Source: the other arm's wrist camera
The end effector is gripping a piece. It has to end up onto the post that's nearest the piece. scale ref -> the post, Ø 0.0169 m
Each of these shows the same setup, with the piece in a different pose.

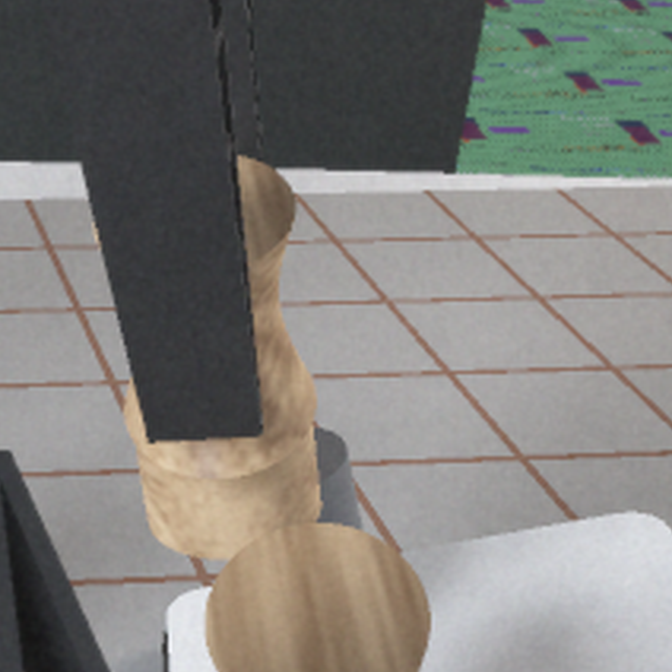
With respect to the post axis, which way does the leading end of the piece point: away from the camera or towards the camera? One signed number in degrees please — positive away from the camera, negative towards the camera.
+2

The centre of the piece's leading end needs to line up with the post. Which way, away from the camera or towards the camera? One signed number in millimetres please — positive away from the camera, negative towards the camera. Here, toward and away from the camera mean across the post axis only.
+12

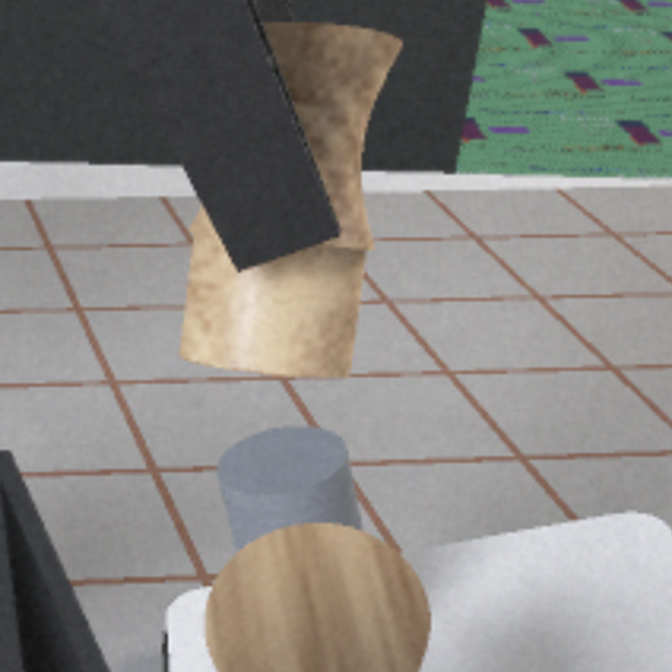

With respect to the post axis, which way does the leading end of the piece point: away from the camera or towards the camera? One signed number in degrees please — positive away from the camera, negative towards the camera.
-23

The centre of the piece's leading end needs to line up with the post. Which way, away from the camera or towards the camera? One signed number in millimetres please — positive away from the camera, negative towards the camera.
0

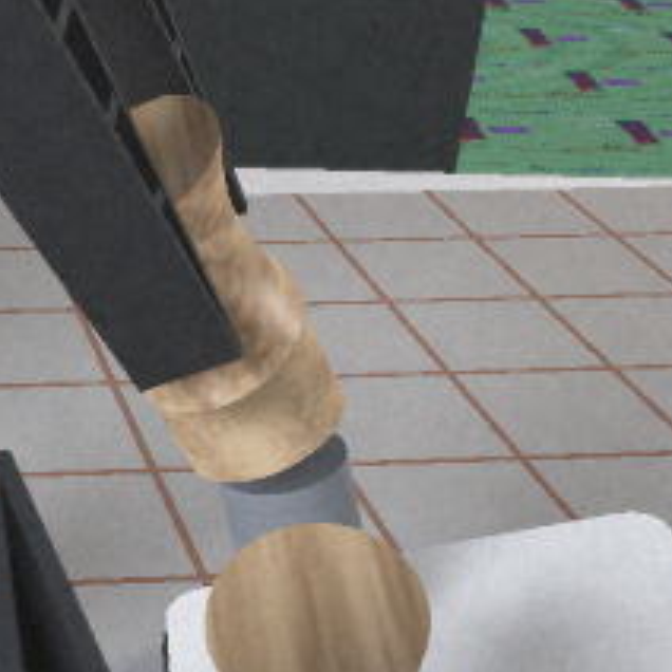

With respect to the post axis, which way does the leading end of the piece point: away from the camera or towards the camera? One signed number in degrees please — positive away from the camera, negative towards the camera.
+4

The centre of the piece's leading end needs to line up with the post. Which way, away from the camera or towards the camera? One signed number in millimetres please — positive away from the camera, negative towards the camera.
+3

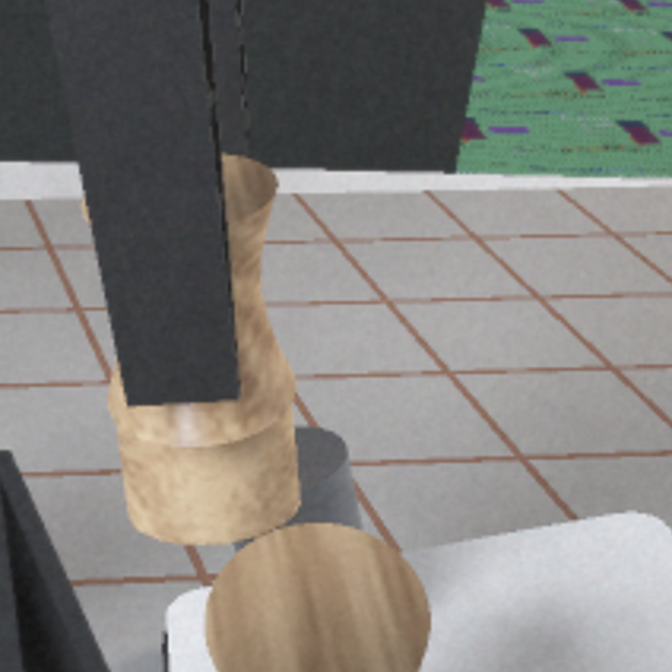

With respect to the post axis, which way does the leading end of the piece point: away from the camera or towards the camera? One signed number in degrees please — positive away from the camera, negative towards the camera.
-6

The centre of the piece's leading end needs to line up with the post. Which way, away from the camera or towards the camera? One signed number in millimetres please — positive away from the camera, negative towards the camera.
+11
